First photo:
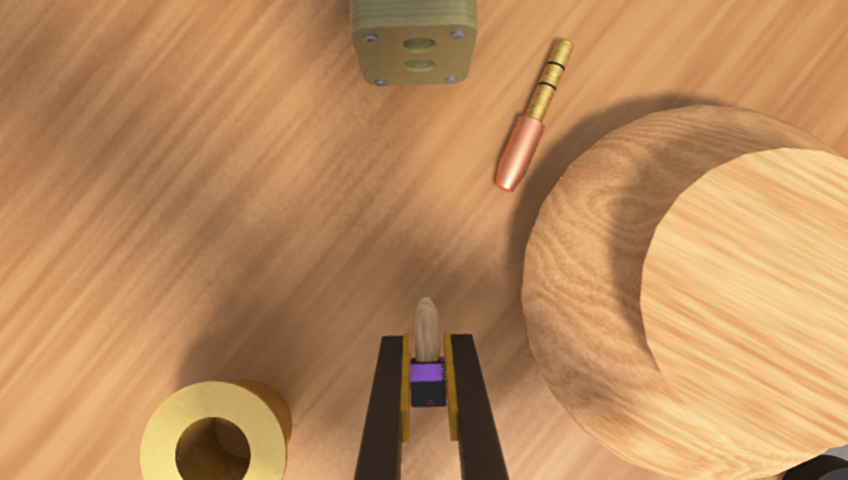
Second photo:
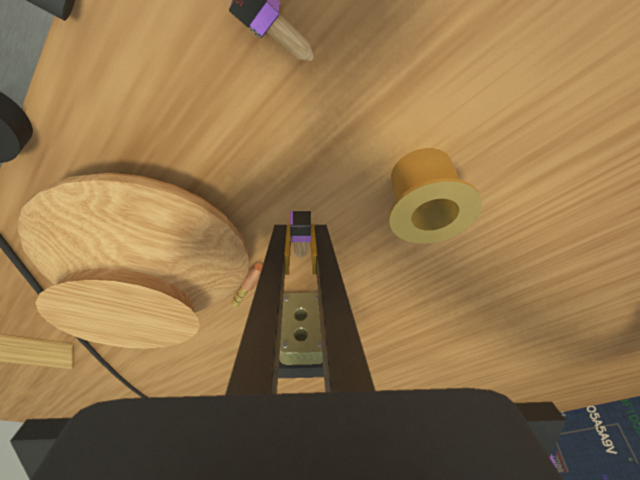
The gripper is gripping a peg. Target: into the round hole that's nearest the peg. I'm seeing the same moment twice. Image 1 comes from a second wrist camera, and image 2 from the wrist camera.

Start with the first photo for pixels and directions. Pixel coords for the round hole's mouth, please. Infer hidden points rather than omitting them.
(419, 65)
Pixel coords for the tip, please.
(425, 297)
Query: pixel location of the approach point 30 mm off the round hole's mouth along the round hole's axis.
(422, 161)
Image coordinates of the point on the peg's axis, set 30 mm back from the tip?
(428, 396)
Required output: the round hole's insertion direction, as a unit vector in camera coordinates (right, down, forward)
[-0.03, -1.00, 0.04]
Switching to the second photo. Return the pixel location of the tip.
(300, 256)
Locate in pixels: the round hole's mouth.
(300, 314)
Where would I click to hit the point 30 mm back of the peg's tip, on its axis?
(300, 220)
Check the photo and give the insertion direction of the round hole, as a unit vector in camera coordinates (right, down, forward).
[-0.05, 0.63, 0.77]
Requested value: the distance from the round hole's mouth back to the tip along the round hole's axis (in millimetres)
72 mm
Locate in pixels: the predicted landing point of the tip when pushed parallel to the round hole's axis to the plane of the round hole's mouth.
(301, 315)
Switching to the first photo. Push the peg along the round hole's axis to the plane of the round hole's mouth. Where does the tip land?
(419, 64)
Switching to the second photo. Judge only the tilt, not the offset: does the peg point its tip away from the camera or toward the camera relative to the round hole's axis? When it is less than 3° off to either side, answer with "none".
none
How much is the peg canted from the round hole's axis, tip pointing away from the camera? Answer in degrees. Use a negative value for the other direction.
0.1
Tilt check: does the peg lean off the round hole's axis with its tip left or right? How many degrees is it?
Right, 0.2°
